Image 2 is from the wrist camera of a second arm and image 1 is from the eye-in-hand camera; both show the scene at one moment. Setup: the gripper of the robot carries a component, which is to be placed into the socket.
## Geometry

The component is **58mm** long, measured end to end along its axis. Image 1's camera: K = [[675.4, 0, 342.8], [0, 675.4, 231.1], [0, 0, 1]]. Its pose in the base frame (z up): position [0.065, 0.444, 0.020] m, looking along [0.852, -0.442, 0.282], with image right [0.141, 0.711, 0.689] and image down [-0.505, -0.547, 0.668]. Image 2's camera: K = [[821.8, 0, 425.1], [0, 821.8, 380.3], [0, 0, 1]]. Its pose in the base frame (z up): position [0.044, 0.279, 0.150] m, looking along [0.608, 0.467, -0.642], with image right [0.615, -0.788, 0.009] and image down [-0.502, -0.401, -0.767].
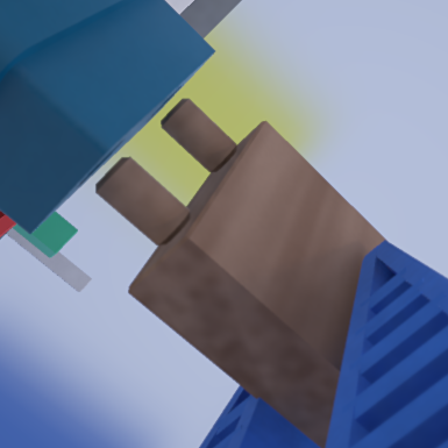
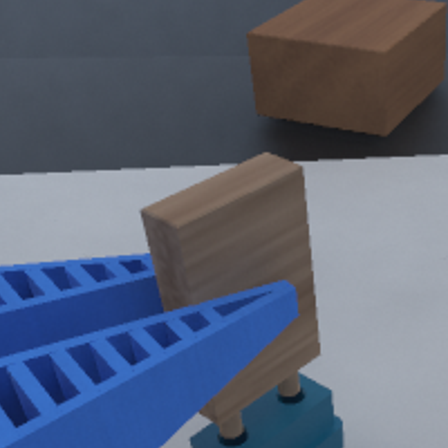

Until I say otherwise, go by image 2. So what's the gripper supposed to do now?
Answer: It's lined up and straight, so slide it straight in.
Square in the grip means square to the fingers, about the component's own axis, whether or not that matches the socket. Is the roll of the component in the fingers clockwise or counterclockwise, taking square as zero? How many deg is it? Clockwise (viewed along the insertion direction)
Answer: counterclockwise, 11°
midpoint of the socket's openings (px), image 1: (135, 130)
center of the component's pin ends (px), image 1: (143, 137)
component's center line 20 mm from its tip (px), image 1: (266, 249)
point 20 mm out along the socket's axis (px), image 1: (259, 243)
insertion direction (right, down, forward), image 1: [-0.69, -0.67, -0.28]
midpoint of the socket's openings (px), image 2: (263, 414)
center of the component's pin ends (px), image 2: (261, 411)
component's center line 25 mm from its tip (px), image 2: (247, 326)
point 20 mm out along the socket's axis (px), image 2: (252, 348)
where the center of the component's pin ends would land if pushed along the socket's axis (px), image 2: (262, 414)
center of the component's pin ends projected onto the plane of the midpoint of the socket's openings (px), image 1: (135, 130)
